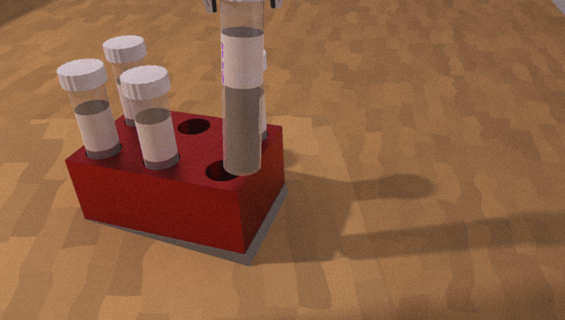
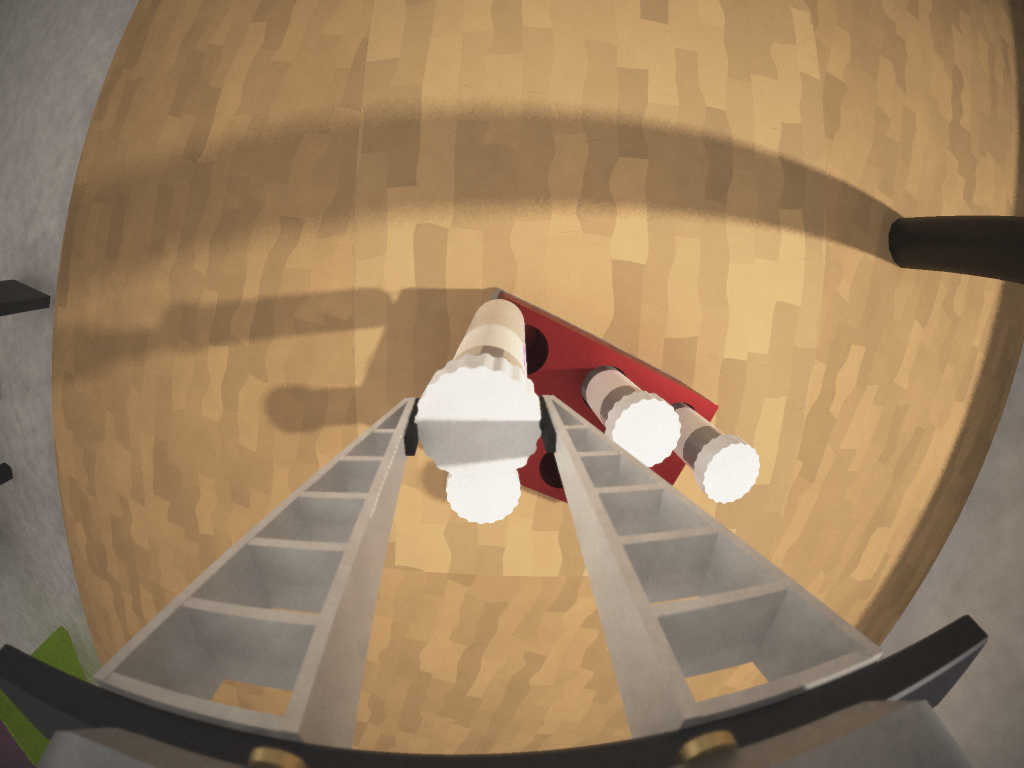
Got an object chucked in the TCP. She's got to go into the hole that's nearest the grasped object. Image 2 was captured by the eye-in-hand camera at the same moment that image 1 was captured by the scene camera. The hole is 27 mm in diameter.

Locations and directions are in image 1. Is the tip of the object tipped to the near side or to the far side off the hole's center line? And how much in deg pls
4° to the near side
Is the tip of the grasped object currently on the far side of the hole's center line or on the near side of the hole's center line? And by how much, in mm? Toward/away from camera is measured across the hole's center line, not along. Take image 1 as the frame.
15.8 mm to the near side
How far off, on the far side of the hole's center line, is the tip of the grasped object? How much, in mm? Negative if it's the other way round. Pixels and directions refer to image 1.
-15.8
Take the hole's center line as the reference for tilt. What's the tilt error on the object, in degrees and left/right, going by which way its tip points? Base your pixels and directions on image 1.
5° left
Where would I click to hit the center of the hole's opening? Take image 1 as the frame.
(224, 170)
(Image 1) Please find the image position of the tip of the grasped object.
(242, 167)
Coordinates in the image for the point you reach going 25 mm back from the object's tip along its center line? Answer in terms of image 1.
(242, 133)
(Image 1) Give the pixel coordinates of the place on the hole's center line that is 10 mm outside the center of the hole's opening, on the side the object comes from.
(222, 158)
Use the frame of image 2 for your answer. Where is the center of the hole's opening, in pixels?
(522, 350)
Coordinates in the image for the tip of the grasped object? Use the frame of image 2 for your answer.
(498, 323)
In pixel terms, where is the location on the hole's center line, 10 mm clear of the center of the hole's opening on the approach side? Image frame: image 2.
(524, 354)
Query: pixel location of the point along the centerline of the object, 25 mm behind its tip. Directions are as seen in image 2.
(496, 335)
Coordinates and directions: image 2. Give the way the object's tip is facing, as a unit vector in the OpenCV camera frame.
[0.02, -0.33, 0.94]
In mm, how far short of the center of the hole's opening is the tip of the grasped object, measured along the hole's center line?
11.3 mm
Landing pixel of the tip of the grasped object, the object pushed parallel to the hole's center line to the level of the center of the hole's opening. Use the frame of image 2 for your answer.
(497, 320)
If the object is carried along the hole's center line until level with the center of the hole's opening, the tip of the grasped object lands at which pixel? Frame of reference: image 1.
(243, 181)
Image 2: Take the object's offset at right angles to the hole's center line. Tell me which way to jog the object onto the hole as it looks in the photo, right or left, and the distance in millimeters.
Right, 12.7 millimeters
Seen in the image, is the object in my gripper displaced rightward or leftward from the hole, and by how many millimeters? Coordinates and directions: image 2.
Leftward, 12.7 mm
